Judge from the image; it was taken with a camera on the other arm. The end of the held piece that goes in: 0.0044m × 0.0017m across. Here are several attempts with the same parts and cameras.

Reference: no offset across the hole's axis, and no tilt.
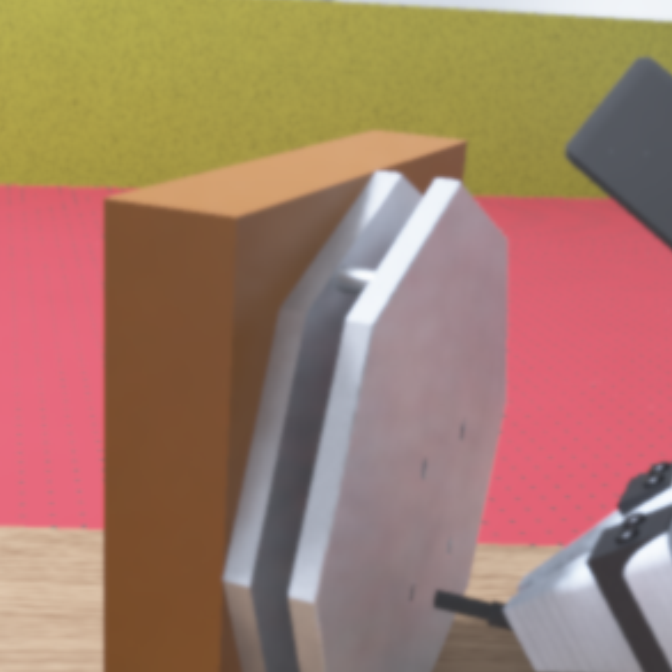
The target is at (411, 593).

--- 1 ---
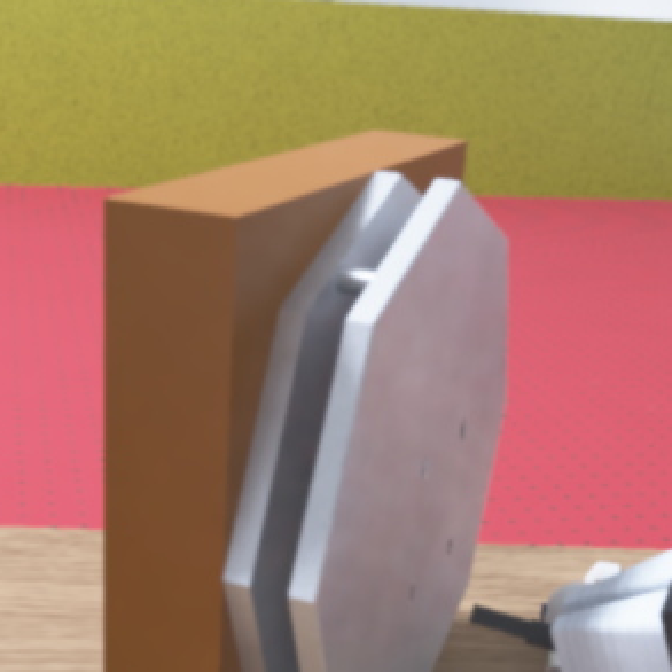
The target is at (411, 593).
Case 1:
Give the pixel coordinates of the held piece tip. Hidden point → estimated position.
(471, 613)

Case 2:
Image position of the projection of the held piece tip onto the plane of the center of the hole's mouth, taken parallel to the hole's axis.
(411, 598)

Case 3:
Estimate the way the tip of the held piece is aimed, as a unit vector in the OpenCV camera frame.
[-0.94, -0.27, 0.20]

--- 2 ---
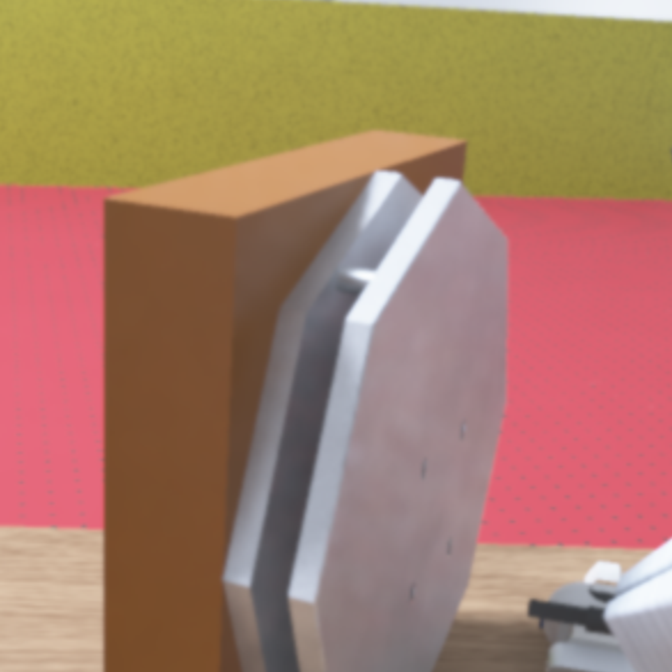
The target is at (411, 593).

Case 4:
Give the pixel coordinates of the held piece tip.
(528, 608)

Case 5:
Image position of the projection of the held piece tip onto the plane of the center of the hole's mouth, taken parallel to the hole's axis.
(418, 582)

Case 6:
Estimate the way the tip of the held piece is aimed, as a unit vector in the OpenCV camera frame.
[-0.93, -0.13, 0.33]

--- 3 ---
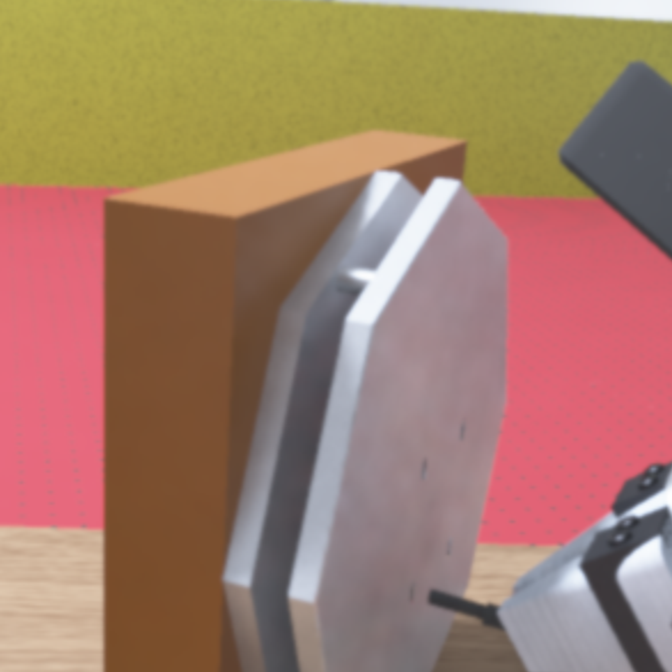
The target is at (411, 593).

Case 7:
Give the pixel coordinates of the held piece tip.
(428, 596)

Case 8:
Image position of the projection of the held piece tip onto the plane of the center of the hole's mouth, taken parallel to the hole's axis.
(410, 592)

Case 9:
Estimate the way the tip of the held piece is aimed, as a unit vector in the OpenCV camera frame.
[-0.93, -0.26, 0.25]

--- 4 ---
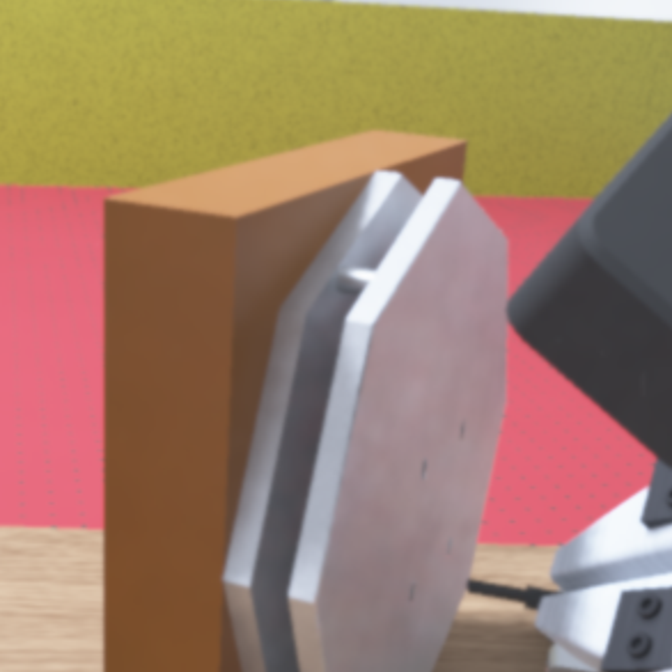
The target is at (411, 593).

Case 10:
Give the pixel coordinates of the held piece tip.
(467, 586)

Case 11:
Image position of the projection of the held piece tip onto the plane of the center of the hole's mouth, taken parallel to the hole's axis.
(414, 573)

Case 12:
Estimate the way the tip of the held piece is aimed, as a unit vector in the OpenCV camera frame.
[-0.94, -0.15, 0.31]

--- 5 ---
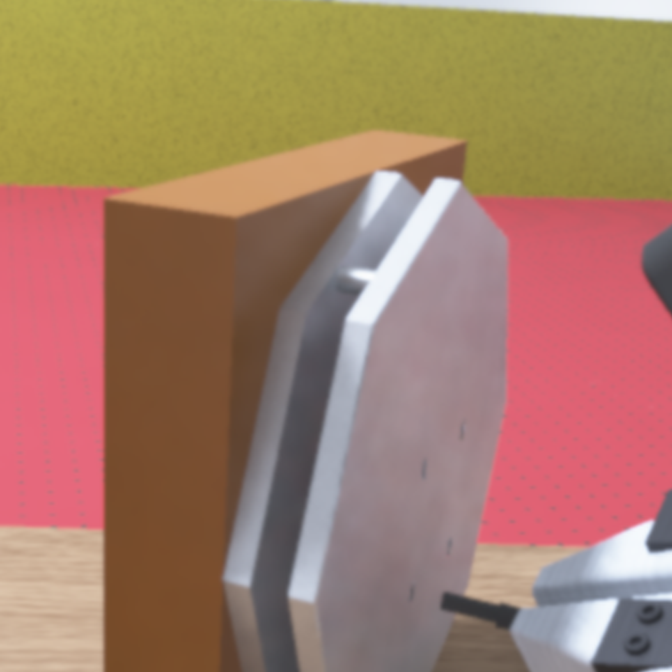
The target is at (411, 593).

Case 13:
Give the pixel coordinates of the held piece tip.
(441, 601)

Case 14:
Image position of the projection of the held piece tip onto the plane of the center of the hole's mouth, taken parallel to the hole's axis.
(411, 594)

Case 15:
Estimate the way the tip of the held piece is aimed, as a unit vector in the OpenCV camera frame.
[-0.92, -0.19, 0.34]

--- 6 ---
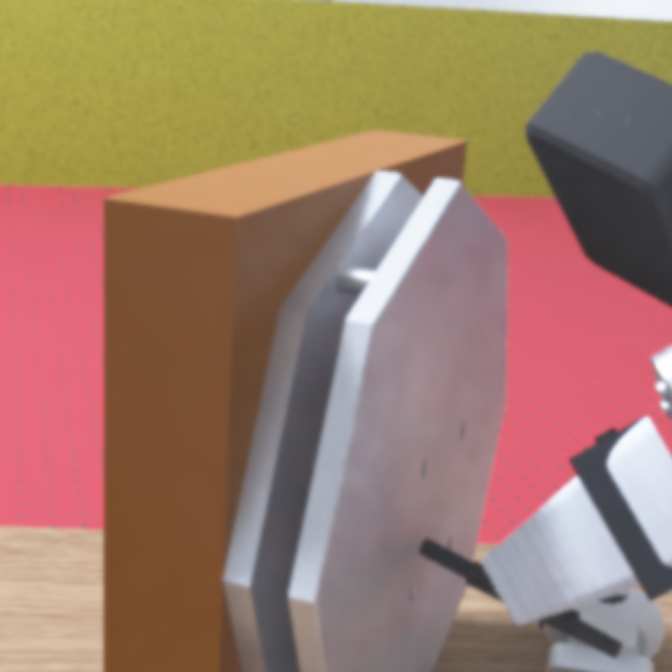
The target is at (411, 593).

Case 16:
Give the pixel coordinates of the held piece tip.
(422, 546)

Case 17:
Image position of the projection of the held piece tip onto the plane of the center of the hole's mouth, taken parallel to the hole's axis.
(419, 545)

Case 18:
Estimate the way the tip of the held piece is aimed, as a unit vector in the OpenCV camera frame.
[-0.80, -0.42, 0.44]

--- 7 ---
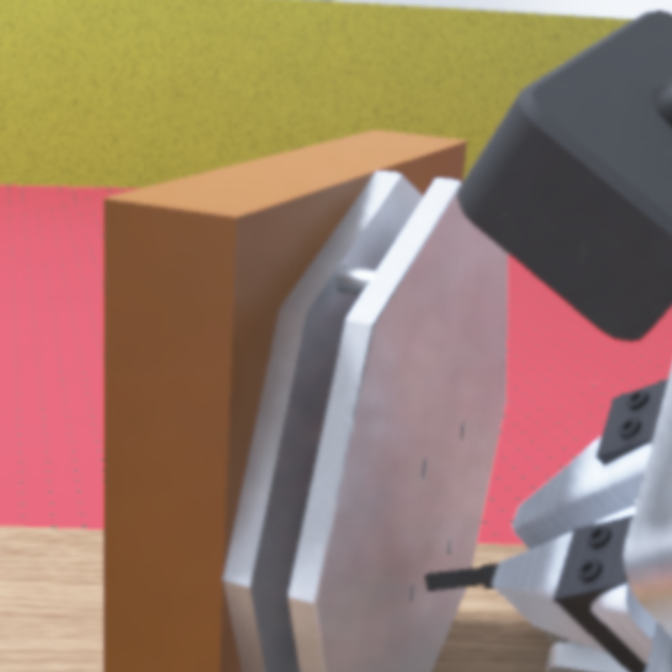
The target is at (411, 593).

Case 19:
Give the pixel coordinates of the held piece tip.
(426, 583)

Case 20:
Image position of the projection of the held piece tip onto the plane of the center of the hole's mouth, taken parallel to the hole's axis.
(413, 580)

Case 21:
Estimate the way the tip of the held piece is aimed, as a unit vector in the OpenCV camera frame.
[-0.96, 0.13, 0.25]
